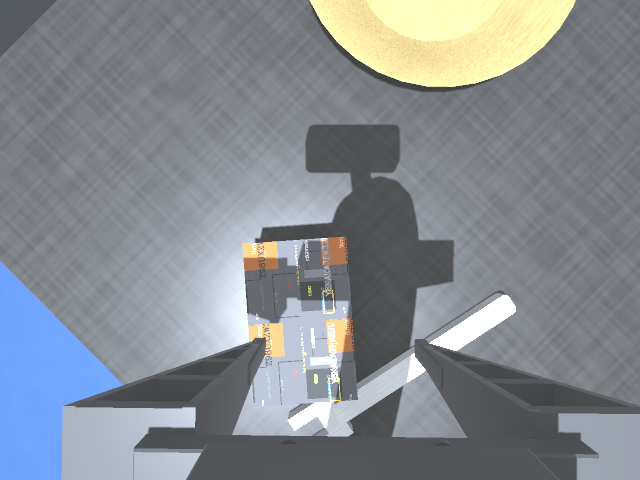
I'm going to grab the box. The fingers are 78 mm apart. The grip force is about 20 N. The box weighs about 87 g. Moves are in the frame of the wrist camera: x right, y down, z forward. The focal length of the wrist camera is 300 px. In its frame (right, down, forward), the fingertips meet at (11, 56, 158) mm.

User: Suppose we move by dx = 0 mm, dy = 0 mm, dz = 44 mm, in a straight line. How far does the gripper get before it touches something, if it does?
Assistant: About 34 mm
